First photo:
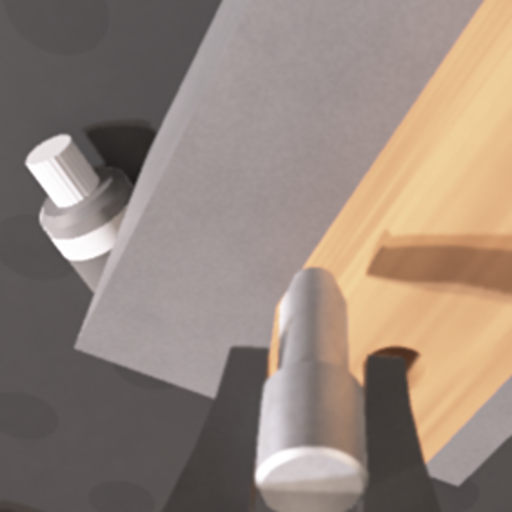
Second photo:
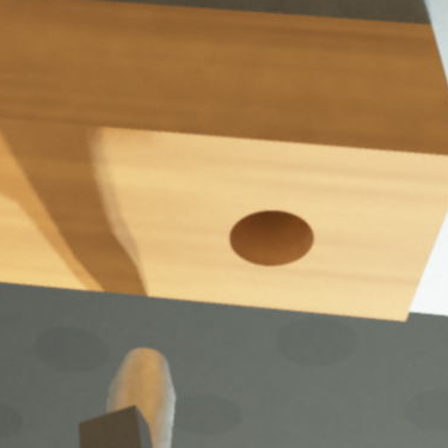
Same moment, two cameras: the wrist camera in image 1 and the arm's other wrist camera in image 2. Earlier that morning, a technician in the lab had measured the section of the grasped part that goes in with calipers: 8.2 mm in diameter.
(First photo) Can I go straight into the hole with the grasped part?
Not yet. Swing the grasped part's tail end 2.8° left, pivoting on its tip. Move the grasped part 11.2 mm right and 20.9 mm to the far side. Then push it straight in.

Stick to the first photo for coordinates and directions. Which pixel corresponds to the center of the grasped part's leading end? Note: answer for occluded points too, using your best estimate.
(314, 283)

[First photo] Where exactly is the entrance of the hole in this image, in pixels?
(395, 369)

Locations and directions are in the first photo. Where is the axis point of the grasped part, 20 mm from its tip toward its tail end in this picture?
(313, 400)

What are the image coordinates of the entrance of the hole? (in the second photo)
(271, 238)

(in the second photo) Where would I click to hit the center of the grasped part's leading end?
(146, 361)

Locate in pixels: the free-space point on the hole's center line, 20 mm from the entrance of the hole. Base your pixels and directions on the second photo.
(279, 384)

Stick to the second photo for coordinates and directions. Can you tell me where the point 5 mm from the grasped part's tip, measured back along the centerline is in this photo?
(142, 394)

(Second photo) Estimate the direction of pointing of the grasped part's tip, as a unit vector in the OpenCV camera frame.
[0.17, -0.63, 0.75]

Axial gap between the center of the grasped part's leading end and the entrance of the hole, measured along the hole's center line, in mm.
5.1 mm

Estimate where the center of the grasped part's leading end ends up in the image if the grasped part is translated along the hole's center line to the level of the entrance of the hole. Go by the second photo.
(148, 329)

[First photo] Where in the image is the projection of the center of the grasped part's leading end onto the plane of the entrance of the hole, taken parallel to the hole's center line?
(316, 257)

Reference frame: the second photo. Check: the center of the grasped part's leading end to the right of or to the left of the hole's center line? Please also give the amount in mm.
15.1 mm left

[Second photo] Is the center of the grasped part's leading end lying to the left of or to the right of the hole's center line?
left
